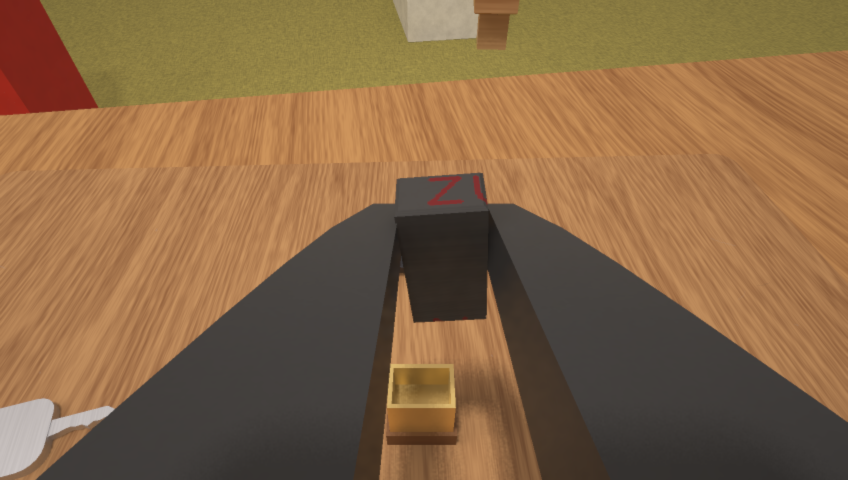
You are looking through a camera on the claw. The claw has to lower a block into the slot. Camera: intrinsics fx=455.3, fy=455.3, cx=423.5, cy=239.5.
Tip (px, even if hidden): x=449, y=303

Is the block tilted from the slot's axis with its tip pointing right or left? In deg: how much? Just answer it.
Right, 5.0°

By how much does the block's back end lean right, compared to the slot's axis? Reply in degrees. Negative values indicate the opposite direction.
-5.0
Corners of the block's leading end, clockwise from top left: x=417, y=290, x=479, y=286, x=482, y=318, x=417, y=321

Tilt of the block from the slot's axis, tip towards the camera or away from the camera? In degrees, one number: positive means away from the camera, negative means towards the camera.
+1.3
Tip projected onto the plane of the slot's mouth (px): x=443, y=395
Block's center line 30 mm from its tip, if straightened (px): x=455, y=210
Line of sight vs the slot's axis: 27.7°
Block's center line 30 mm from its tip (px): x=441, y=212
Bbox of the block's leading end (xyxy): [417, 286, 482, 321]

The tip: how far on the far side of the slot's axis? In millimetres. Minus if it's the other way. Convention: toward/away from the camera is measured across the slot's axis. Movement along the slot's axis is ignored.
-3.1

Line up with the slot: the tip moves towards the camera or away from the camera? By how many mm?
Away, 3.1 mm
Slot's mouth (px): x=421, y=385
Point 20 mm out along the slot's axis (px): x=421, y=351
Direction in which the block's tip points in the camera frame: [0.09, 0.70, 0.71]
